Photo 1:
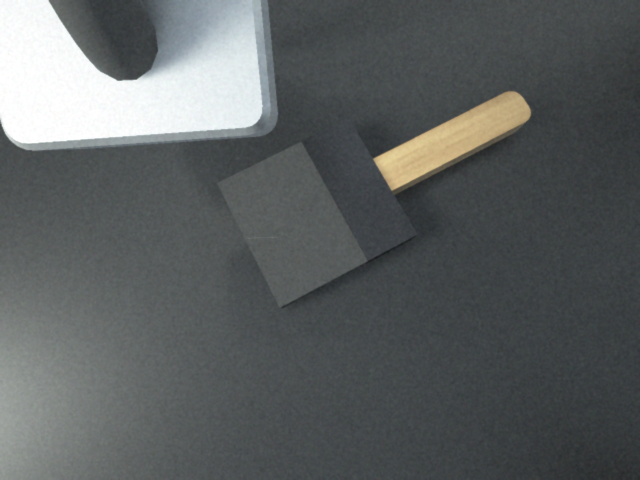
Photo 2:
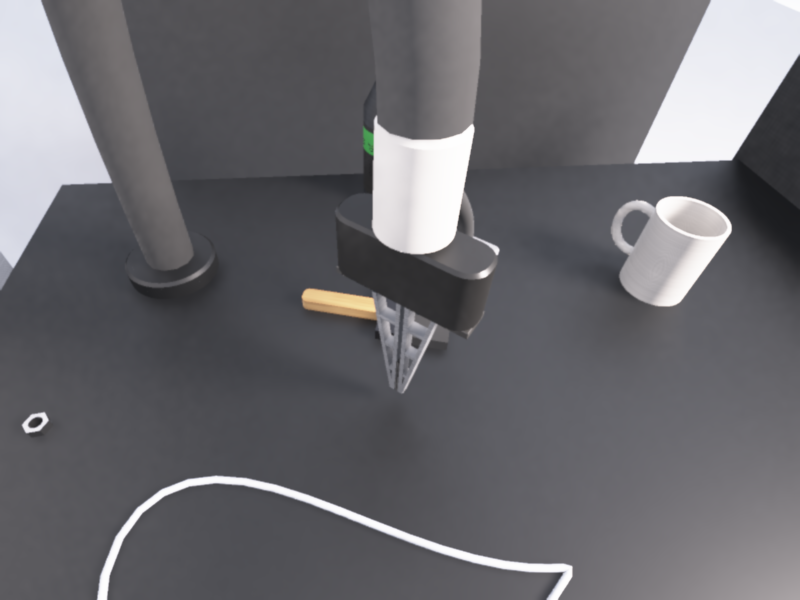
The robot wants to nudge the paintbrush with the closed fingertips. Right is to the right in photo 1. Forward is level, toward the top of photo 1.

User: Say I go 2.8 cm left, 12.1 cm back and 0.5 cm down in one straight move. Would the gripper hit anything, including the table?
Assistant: No
